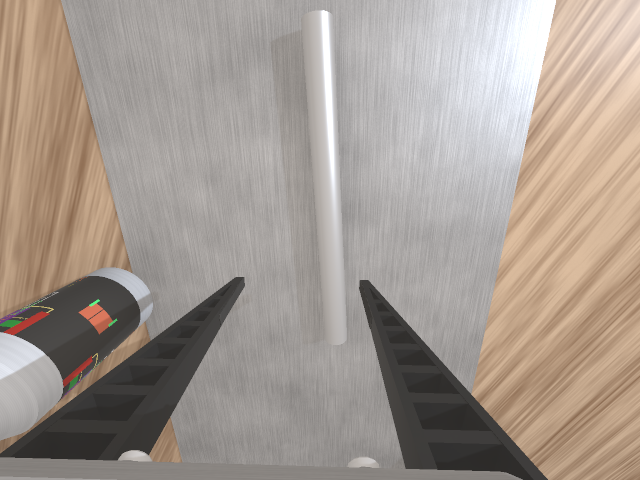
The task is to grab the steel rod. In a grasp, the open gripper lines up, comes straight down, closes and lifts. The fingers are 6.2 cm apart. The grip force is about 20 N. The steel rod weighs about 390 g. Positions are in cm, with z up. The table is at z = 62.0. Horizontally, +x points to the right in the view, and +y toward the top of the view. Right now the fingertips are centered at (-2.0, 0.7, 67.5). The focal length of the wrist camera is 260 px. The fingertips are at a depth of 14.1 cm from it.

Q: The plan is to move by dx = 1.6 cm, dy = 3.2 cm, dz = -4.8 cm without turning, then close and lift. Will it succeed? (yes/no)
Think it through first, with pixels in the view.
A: Open fingertips: (283, 205) and (375, 207)
Their height above the table: 0.6 cm
Way in: clear.
The fingers overlap it by 1.1 cm from their tips.
Width at the pads: 1.7 cm
Once gripped, the pads press on it about 5° from head-on.
Weight: about 390 g
Center of mass: (328, 207), 0.1 cm horizontally from the middle of where it's gripped
The pads can hold that.
Answer: yes

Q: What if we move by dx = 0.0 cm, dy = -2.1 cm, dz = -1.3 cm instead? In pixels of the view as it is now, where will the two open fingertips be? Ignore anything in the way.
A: (253, 302) and (355, 304)

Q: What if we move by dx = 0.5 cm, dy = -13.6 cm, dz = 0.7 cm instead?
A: (267, 467) and (358, 470)
